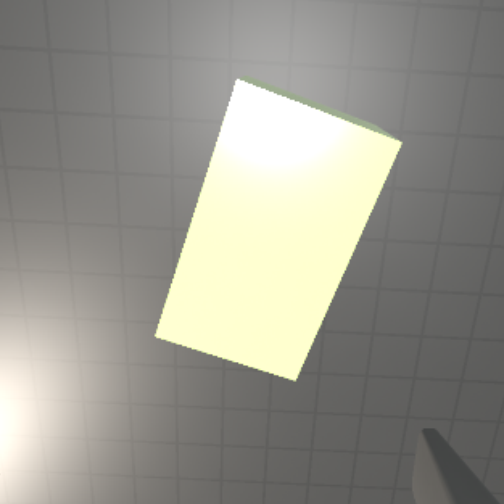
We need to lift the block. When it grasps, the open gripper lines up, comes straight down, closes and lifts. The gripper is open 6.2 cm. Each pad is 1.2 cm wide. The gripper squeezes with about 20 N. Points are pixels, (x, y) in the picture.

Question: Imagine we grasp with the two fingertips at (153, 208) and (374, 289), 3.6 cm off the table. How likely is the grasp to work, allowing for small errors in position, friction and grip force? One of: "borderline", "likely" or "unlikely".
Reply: borderline
